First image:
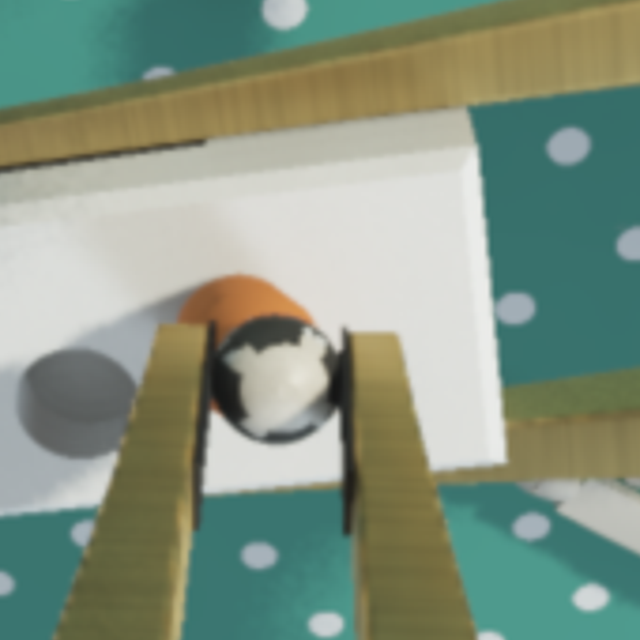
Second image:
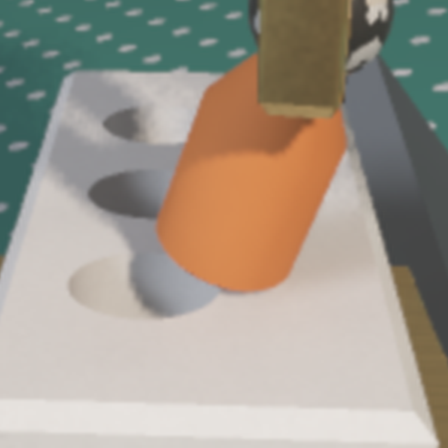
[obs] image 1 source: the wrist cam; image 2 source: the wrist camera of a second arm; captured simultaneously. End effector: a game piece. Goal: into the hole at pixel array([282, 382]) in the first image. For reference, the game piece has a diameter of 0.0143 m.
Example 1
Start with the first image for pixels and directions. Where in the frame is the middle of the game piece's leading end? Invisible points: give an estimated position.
(237, 336)
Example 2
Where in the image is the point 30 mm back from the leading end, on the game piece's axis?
(280, 384)
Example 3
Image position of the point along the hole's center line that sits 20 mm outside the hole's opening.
(279, 473)
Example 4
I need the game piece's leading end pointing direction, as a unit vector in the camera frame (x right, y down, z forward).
[-0.12, -0.13, 0.98]
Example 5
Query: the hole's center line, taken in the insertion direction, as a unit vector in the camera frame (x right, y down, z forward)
[0.05, -0.43, 0.90]
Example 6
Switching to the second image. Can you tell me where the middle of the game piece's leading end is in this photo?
(223, 246)
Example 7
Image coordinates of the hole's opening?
(144, 284)
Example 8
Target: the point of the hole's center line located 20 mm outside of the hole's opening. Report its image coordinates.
(145, 88)
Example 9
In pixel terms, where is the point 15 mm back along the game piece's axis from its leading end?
(273, 124)
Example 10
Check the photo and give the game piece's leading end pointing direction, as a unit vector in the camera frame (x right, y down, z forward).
[-0.27, 0.76, 0.59]
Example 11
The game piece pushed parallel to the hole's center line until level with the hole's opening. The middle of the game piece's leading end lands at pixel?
(222, 269)
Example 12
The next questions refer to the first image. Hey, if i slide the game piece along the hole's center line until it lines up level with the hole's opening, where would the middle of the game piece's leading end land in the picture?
(238, 326)
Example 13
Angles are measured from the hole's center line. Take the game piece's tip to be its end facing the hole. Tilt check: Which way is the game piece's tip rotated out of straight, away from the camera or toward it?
The tip is rotated 18.6° away from the camera.
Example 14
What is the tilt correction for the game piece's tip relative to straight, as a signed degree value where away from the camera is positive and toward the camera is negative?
-18.6°
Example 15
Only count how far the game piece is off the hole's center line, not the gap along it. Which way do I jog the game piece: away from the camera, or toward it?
away
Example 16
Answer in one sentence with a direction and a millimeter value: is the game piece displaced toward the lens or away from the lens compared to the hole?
It is displaced 6.8 mm toward the lens.
